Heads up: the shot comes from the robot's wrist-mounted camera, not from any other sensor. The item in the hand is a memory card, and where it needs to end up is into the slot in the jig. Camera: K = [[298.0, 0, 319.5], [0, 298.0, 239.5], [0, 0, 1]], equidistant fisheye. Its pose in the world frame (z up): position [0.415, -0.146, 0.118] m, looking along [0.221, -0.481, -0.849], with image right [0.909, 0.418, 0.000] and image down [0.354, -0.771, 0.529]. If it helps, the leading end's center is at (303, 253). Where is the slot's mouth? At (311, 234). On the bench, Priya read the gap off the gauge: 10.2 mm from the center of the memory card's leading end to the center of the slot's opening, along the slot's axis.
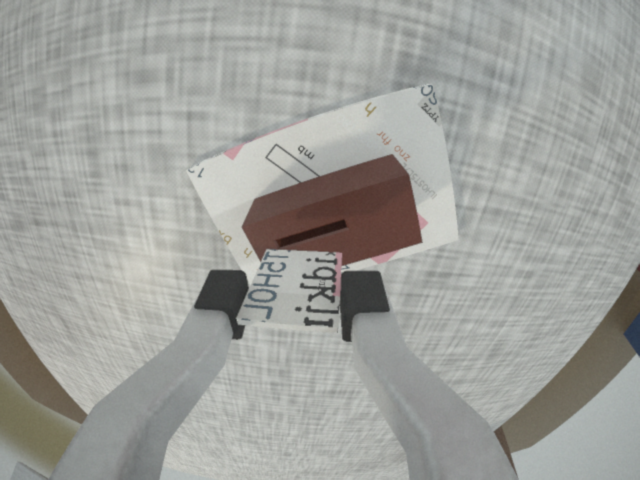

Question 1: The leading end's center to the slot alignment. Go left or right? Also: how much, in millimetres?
Right, 1.9 mm
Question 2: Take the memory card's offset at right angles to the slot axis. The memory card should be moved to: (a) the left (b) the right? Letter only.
b
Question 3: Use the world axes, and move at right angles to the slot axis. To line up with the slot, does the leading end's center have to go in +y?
Yes
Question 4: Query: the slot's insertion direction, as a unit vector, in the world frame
[0.00, 0.00, -1.00]
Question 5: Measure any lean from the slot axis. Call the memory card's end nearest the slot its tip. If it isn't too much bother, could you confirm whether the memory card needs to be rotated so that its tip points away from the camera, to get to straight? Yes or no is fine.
No
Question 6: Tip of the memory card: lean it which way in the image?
Left
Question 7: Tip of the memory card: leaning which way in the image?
Right
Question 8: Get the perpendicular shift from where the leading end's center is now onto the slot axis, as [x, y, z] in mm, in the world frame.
[1.5, 1.6, 0.0]
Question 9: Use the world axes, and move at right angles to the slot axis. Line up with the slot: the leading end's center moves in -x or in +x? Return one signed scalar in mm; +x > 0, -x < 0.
1.5
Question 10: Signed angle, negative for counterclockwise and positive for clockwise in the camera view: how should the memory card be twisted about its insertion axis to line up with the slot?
-19.3°
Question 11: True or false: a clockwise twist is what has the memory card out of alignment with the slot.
True
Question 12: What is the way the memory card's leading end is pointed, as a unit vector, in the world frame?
[0.09, 0.00, -1.00]
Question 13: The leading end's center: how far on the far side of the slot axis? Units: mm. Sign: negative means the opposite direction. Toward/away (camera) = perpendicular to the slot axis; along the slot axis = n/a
0.9
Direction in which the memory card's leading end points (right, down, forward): [0.09, -0.49, 0.87]
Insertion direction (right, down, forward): [0.00, -0.53, 0.85]
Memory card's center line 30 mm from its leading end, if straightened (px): (298, 324)
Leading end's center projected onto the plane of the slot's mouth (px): (305, 236)
